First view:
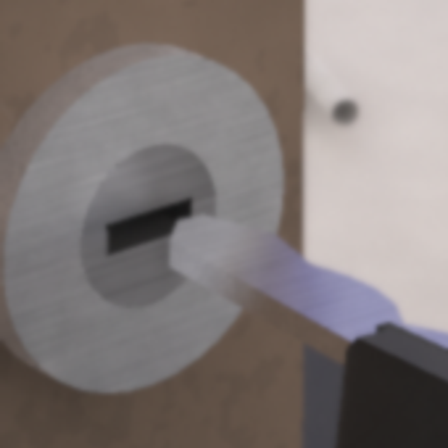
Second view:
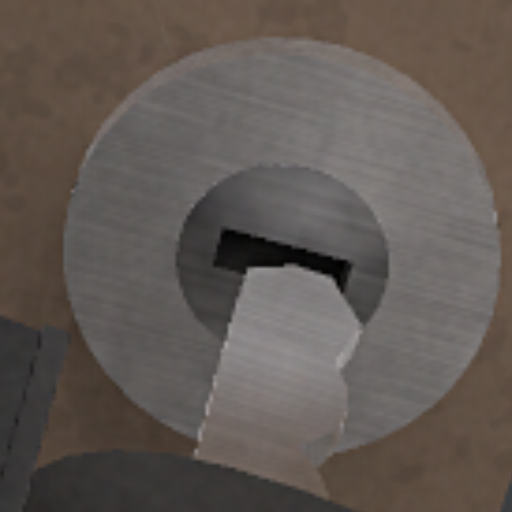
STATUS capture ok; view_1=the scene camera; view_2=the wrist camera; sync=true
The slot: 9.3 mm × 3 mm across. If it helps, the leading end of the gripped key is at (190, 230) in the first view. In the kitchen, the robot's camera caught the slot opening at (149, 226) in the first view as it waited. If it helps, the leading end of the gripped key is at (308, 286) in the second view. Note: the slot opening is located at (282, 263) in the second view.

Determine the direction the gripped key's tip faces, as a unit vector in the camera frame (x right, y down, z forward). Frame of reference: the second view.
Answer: [0.02, -0.46, 0.89]

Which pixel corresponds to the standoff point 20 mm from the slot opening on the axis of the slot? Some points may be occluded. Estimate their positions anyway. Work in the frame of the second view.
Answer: (271, 381)

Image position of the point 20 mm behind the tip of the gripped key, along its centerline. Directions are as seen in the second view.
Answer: (280, 412)

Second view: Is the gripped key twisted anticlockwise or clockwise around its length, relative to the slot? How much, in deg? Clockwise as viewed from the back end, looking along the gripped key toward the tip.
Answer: 2° clockwise

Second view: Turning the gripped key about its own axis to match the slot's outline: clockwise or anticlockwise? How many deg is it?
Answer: 2° anticlockwise

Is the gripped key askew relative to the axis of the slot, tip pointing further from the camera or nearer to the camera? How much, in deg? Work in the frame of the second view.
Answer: 1° nearer

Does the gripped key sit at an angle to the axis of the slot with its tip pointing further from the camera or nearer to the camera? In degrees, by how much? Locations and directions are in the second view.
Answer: 1° nearer

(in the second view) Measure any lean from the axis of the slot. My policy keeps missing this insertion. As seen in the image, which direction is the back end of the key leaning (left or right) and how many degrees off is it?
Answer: Left, 3 degrees

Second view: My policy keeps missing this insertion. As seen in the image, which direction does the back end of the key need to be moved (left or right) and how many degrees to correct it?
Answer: Right, 3 degrees

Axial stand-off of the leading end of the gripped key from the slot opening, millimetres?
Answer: 3.0 mm

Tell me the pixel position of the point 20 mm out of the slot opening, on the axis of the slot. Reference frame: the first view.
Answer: (309, 299)

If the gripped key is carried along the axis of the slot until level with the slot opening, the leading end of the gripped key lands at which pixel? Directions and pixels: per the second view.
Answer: (309, 270)

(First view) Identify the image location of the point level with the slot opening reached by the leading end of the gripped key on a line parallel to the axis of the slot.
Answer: (166, 220)

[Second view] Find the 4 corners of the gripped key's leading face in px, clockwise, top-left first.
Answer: (295, 265), (331, 277), (321, 307), (284, 295)

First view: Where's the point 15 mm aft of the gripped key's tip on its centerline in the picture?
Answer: (302, 292)

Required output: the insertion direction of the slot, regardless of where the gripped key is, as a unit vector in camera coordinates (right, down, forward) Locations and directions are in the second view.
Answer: [-0.04, -0.45, 0.89]

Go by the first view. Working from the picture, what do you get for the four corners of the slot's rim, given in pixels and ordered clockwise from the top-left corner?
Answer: (105, 224), (191, 196), (192, 228), (106, 256)
